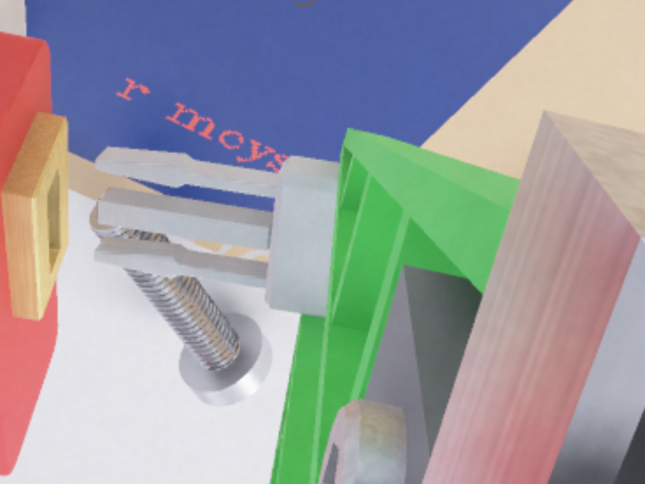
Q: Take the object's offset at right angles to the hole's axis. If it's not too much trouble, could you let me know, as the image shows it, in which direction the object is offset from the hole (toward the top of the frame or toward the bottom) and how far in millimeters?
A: Toward the top of the frame, 3.7 mm

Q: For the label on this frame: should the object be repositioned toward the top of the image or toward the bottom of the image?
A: Bottom

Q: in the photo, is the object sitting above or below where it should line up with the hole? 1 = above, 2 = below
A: 1

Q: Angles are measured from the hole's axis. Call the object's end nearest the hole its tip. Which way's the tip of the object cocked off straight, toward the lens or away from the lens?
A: Away

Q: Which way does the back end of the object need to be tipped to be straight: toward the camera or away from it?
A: The back end needs to be tipped away from the camera.
